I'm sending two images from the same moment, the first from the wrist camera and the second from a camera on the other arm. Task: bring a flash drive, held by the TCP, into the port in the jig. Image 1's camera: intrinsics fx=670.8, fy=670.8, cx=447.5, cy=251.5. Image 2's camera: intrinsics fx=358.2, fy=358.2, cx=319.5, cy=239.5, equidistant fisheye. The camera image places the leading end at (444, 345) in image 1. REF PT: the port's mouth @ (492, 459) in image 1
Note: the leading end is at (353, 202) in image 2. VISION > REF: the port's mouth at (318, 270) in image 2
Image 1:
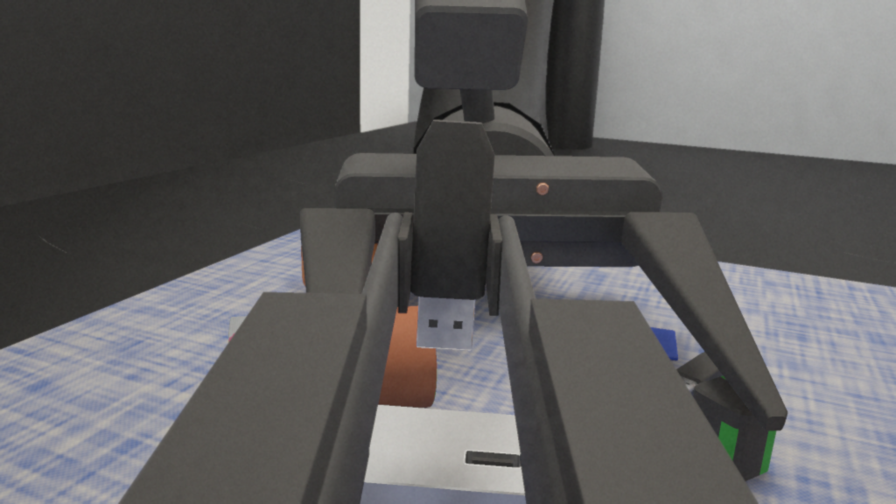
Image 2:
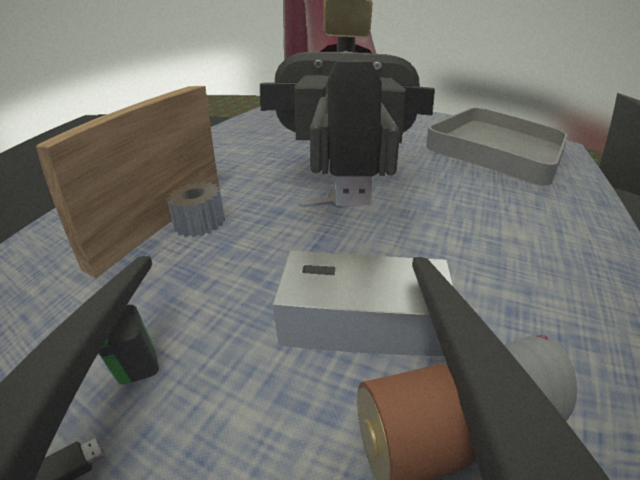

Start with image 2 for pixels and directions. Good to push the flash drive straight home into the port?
Not yet. Swing the flash drive's tail end 4° further from the camera, pivoting on its leading end. Roll it 4° clockwise, as seen from its tail end. Move the flash drive 12.3 mm to the left and 1.0 mm nearer to the camera. Then push it straight in.
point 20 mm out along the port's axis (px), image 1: (497, 382)
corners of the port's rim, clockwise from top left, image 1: (466, 450), (520, 454), (520, 468), (464, 463)
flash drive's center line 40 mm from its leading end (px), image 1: (455, 161)
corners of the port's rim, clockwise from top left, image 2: (303, 264), (335, 266), (334, 275), (301, 273)
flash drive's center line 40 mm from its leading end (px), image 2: (354, 86)
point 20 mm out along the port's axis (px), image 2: (318, 225)
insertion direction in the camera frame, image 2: [0.01, 0.83, 0.56]
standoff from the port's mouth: 29.1 mm
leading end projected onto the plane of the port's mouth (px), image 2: (350, 268)
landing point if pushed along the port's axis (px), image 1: (439, 460)
